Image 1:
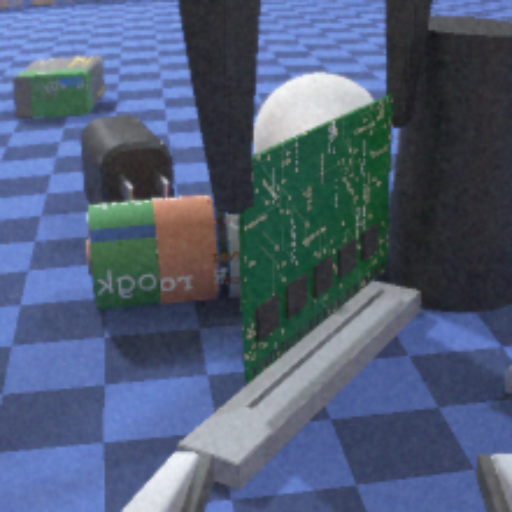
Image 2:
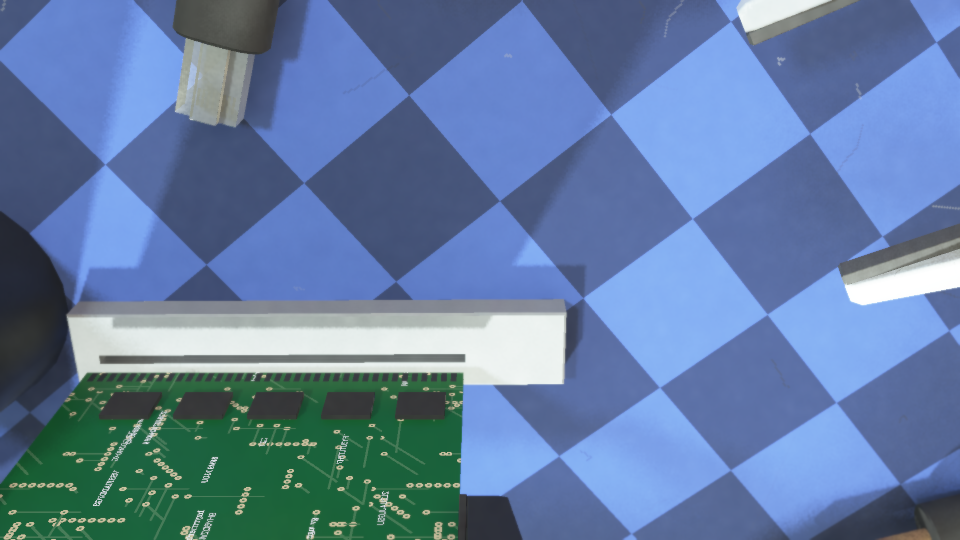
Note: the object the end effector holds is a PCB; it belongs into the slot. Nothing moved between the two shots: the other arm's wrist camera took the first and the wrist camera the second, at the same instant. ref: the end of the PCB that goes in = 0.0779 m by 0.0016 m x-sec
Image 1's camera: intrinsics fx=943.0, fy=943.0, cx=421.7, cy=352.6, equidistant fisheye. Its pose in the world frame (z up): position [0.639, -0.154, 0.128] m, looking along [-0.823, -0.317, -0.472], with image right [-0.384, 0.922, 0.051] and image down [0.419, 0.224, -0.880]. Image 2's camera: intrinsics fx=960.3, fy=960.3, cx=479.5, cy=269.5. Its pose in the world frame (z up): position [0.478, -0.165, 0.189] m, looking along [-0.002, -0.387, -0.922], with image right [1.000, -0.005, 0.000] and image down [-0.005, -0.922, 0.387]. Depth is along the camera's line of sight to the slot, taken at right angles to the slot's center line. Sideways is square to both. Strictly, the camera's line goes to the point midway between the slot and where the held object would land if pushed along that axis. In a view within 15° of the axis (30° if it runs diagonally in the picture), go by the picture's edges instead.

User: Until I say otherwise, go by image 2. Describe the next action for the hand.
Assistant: It's lined up and straight, so slide it straight in.
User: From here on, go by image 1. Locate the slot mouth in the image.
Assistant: x=324, y=342
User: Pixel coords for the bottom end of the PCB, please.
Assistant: x=323, y=319
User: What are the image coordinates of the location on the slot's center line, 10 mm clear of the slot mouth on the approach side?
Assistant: x=324, y=309
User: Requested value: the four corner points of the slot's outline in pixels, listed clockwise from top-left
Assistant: x=248, y=404, x=378, y=291, x=384, y=292, x=255, y=406
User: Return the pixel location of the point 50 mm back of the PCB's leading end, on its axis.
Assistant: x=325, y=141
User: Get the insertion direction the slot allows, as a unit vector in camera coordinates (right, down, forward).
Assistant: [-0.05, 0.88, 0.47]
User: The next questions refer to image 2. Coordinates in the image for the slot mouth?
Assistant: x=282, y=358
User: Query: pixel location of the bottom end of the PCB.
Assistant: x=275, y=375
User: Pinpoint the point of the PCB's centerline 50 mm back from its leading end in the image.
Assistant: x=214, y=528
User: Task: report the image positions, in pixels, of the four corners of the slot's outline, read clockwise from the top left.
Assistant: x=104, y=355, x=459, y=353, x=459, y=362, x=106, y=363
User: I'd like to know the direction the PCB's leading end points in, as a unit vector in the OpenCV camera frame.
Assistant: [0.00, -0.39, 0.92]
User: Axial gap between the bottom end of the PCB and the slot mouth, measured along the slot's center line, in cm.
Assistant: 0.69 cm
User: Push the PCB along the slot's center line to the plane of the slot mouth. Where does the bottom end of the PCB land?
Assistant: x=282, y=359
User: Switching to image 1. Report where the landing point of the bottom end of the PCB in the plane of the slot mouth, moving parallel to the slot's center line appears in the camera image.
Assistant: x=323, y=341
